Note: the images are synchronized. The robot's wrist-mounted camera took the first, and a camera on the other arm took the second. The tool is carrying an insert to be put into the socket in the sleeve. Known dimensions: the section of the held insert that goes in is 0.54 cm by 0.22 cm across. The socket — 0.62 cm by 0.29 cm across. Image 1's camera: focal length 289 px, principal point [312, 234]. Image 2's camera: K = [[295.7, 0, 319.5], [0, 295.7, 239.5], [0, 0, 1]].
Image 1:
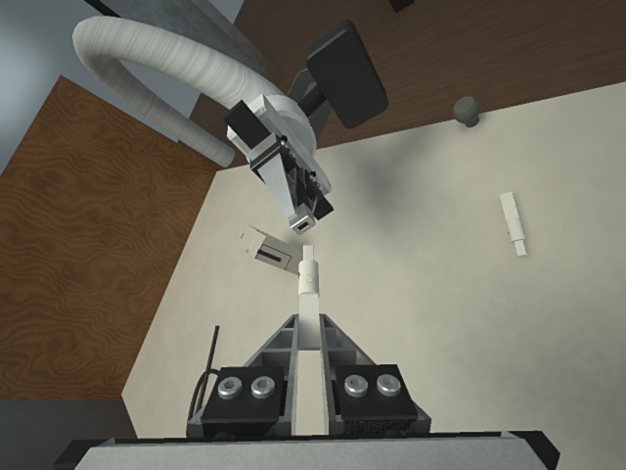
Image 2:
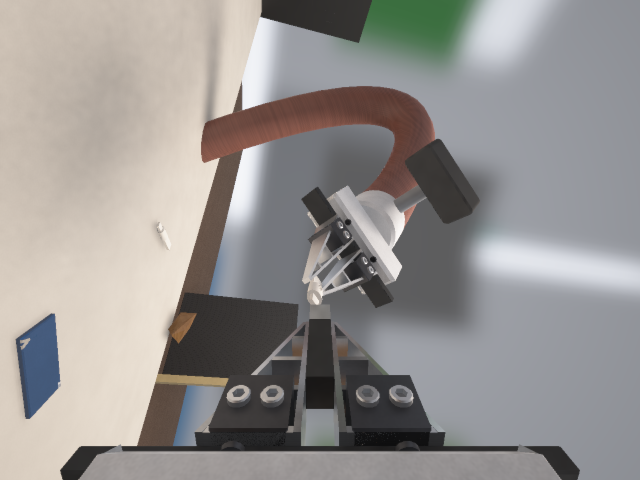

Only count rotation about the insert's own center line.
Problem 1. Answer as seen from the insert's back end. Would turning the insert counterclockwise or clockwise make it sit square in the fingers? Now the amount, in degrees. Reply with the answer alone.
0 degrees
